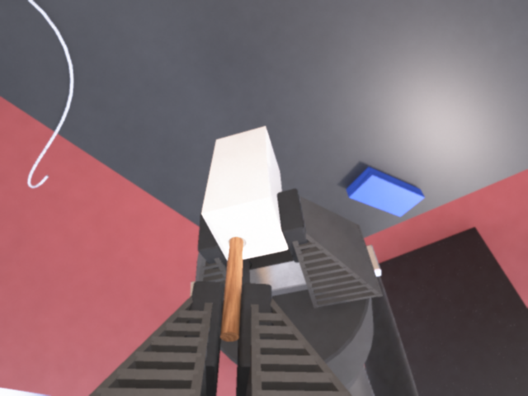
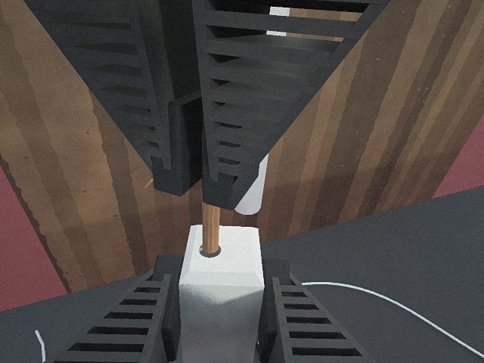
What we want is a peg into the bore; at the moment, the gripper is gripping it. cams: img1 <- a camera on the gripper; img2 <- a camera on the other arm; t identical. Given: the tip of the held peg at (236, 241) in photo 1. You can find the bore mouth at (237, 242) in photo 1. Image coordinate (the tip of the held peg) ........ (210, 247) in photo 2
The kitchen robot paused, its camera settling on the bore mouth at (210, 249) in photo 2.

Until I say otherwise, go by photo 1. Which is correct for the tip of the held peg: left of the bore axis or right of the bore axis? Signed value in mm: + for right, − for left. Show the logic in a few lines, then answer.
Tip at (236, 241), bore at (237, 242)
Gap along the axis ≈ 0.2 mm
Pushed straight in, it lands at (236, 241)
Its miss has a component of 0.7 px left
Scale that way ≈ 2.92 px/mm
Offset = 0.7 / 2.92 = 0.2 mm
Answer: -0.2
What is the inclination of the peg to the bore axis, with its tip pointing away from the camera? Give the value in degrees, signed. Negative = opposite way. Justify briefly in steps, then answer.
If it were straight, the peg would be seen about 46° from end-on
It's seen about 46° from end-on
Its tail end leans 46 - 46 = 0°
Answer: 0
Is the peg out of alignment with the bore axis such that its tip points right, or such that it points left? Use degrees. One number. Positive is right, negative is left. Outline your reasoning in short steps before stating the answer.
Tip at (236, 241)
30 mm back along its center line: (230, 322)
If it were straight, that would be at (231, 322)
The difference has a component of 0.7 px left
At about 3.72 px/mm, that's 0.7 / 3.72 = 0.2 mm
Its tail end leans asin(0.2 / 30) = 0° that way
Answer: 0
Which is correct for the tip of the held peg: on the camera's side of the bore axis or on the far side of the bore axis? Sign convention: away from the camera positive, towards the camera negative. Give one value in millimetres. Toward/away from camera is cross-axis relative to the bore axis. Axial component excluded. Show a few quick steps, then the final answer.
Photo 1: tip at (236, 241), bore at (237, 242)
Photo 2: tip at (210, 247), bore at (210, 249)
Let g be the gap along the axis, d the offset away from photo 1's camera, and s the offset to the right in photo 1
s ≈ -0.2 mm
In photo 1 it looks -0.4 mm out along the axis: 0.72 g + 0.69 d = -0.4
In photo 2 it looks 0.6 mm out along the axis: 0.74 g - 0.61 d - 0.29 s = 0.6
Solving: g = 0.1 mm, d = -0.7 mm
Answer: -0.7
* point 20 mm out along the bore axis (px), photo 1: (234, 292)
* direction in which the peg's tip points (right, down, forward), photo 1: [-0.01, -0.62, 0.78]
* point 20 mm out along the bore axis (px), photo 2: (211, 192)
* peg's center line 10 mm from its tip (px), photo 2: (210, 220)
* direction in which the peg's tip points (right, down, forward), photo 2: [-0.06, 0.87, 0.48]
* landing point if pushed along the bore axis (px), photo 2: (210, 248)
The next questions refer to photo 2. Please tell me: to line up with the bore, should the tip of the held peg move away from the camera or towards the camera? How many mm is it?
towards, 0.7 mm
